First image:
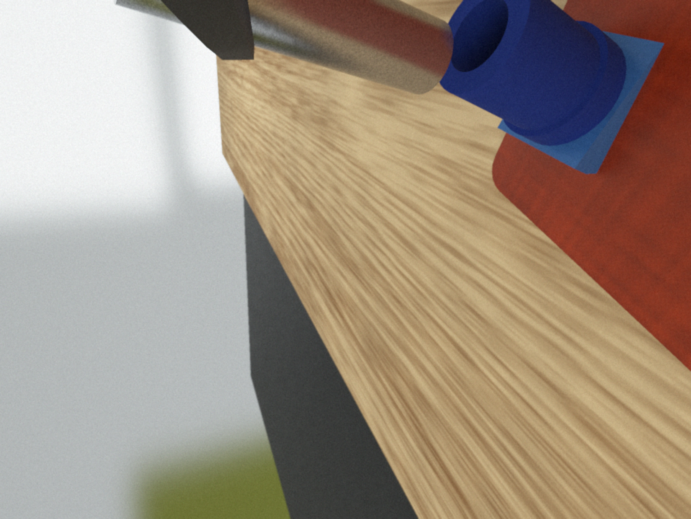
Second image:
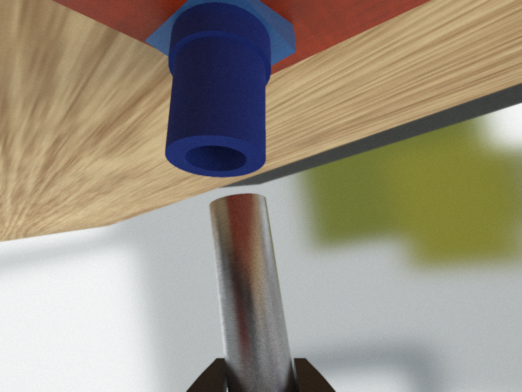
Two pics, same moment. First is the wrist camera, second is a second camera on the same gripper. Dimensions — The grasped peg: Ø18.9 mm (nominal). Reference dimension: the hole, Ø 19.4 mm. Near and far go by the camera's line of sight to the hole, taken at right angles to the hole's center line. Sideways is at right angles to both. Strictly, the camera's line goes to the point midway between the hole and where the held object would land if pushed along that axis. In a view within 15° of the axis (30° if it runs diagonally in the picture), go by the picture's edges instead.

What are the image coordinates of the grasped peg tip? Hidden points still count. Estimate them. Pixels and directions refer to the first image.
(426,57)
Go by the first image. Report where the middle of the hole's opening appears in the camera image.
(477,35)
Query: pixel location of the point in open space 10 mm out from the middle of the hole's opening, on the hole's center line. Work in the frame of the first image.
(451,19)
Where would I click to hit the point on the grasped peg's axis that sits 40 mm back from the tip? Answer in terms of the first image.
(293,7)
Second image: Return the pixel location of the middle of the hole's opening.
(216,159)
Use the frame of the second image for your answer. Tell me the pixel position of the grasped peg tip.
(237,202)
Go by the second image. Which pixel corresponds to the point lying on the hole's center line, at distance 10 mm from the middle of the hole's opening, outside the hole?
(215,189)
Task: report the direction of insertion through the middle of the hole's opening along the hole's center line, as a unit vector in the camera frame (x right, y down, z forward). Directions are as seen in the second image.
[0.00, -0.95, 0.30]
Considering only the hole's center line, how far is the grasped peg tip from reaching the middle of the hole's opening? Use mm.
12 mm
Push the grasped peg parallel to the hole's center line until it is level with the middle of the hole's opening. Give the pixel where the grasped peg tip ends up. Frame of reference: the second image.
(238,169)
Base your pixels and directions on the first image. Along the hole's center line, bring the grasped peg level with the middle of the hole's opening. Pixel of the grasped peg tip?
(456,74)
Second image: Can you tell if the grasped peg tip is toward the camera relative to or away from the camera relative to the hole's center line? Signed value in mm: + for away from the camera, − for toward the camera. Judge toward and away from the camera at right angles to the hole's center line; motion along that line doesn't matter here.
8
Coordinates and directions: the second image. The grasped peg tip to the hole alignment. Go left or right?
Left
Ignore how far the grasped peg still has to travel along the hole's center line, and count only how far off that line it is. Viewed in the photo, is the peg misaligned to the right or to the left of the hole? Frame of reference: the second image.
Right
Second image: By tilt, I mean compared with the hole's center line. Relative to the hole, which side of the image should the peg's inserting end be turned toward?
Right
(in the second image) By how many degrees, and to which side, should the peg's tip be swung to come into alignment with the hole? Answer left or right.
8 degrees, right
